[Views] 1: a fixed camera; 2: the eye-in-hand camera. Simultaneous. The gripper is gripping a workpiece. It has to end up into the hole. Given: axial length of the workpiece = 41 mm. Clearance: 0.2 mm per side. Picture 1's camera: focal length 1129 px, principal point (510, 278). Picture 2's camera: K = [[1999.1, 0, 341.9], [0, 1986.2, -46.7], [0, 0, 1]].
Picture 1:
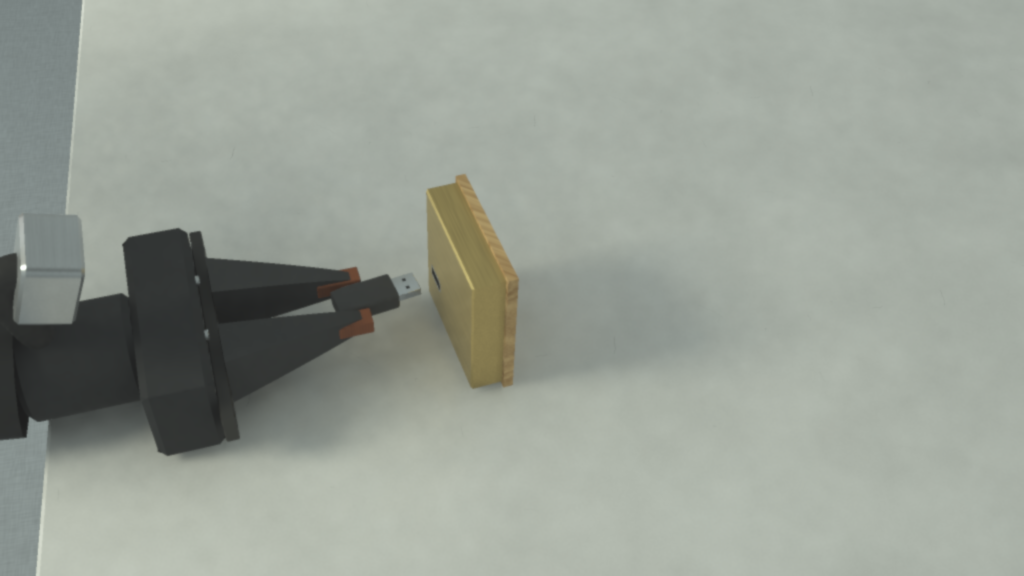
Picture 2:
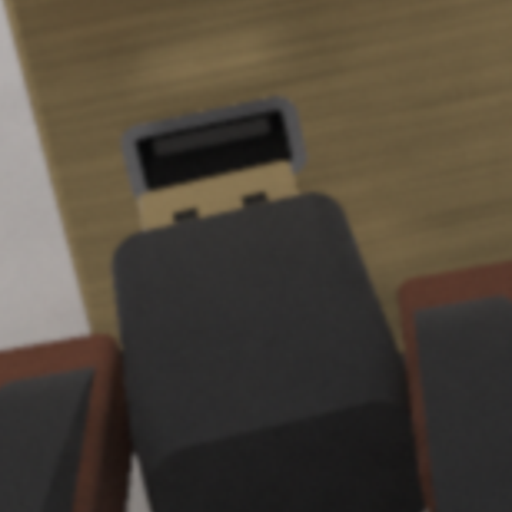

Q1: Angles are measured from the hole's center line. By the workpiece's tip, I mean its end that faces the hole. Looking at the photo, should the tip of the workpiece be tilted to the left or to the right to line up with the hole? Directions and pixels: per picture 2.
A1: To the right.
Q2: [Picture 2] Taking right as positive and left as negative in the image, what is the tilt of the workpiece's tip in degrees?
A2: -5°
